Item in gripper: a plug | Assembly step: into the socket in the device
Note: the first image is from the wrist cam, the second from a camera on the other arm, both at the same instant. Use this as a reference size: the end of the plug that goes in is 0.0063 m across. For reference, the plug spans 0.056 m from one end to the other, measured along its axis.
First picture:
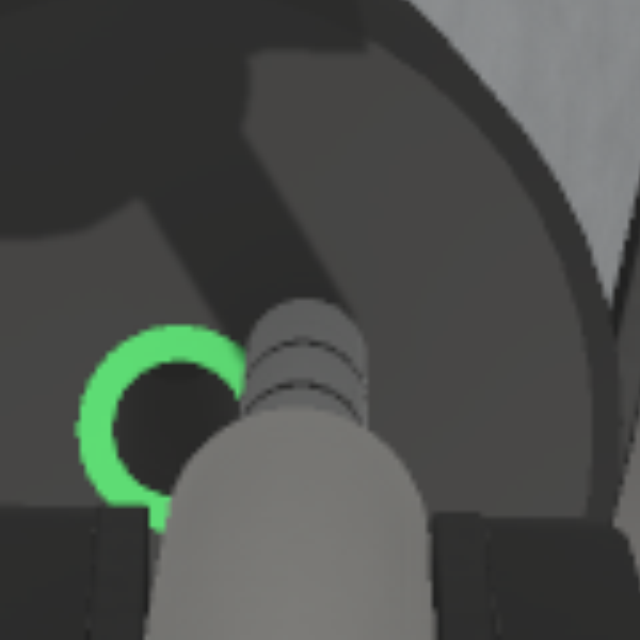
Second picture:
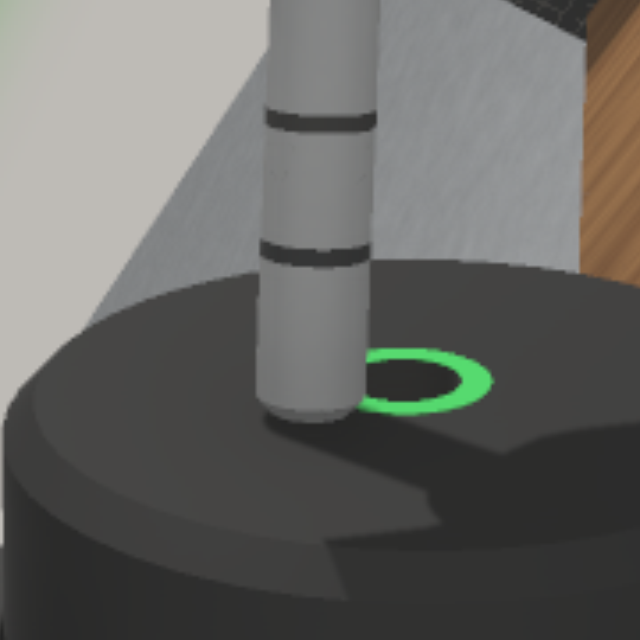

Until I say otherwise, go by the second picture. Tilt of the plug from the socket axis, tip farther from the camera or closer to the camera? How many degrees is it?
closer, 5°

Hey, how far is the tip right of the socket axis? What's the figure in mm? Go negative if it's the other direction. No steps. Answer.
-5

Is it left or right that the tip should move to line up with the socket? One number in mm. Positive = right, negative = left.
5

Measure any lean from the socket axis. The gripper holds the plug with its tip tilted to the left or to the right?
The tip is tilted to the left.

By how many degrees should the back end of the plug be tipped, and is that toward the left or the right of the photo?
2°, toward the left.

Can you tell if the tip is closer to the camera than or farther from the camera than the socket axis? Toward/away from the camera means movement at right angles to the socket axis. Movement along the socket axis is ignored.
closer

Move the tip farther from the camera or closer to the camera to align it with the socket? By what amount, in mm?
farther, 6 mm

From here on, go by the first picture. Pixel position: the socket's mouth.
[178, 428]

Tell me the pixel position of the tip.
[306, 354]

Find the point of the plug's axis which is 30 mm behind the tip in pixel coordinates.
[296, 540]

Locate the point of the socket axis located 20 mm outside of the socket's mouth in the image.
[179, 521]

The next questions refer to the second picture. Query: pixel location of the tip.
[309, 410]

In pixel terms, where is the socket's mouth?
[403, 380]

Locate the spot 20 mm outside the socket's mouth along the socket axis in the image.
[405, 52]

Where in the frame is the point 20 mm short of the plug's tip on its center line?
[322, 63]

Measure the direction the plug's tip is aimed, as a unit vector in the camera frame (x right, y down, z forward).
[-0.04, 1.00, 0.01]

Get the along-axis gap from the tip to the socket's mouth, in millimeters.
0 mm

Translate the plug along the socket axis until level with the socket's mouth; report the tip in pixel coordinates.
[309, 416]

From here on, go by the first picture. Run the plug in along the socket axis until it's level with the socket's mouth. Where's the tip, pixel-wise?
[306, 353]
